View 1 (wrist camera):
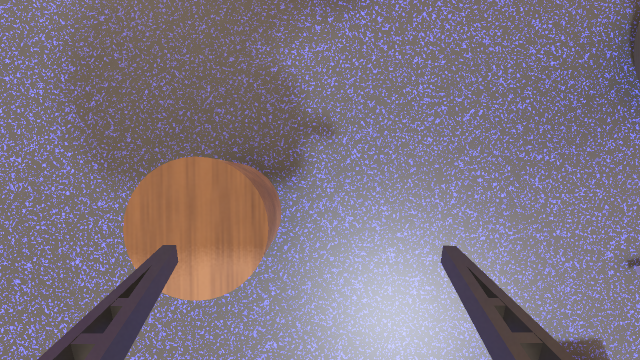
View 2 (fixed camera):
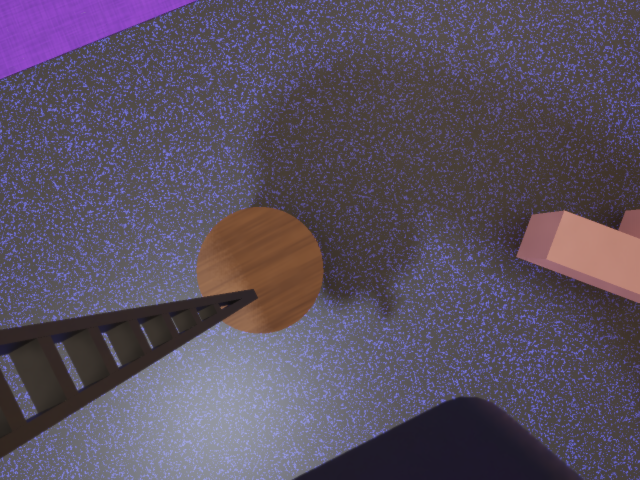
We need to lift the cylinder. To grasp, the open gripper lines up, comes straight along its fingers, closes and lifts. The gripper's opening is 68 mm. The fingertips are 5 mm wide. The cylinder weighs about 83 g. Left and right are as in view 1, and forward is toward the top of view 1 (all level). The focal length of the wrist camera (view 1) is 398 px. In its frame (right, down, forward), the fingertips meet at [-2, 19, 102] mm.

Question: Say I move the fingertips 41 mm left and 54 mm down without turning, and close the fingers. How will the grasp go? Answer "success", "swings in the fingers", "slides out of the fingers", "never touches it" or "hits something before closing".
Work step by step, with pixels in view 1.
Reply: Open fingertips: [116, 227] and [291, 228]
Their height above the table: 54 mm
Way in: clear.
The fingers overlap it by 12 mm from their tips.
Width at the pads: 52 mm
Once gripped, the pads press on it head-on.
Weight: about 83 g
Center of mass: [216, 219]
The pads can hold that.
Answer: success

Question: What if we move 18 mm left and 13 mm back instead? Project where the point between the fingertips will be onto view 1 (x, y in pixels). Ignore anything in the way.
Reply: [241, 303]

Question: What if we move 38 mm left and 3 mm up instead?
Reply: [155, 257]

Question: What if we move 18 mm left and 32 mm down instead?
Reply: [255, 235]

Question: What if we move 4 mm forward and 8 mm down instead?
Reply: [310, 234]
